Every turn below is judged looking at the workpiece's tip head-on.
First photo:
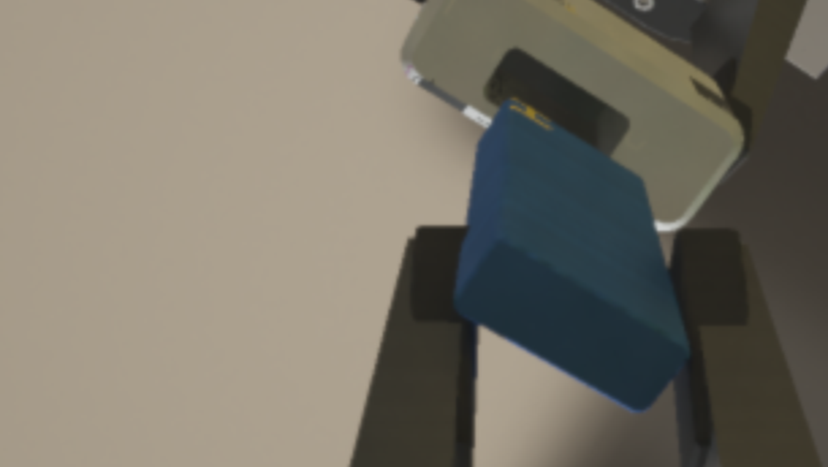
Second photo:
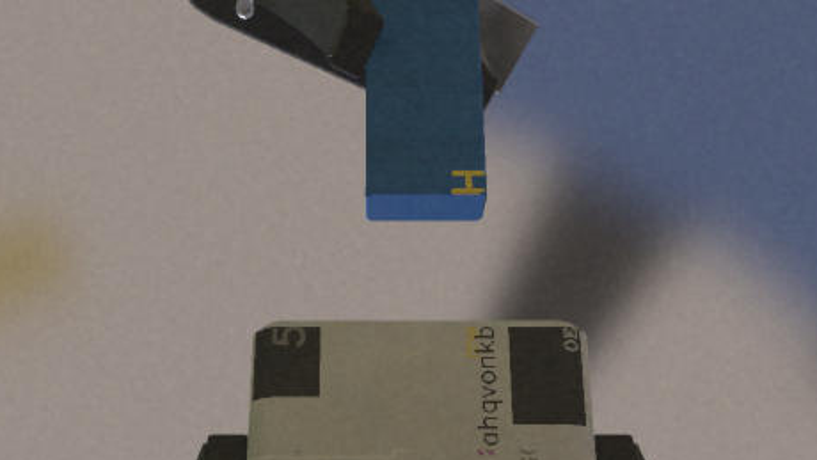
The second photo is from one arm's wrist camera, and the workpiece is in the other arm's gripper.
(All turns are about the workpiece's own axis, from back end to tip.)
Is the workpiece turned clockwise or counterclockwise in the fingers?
Counterclockwise

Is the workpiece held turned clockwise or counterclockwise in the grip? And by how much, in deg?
32° counterclockwise
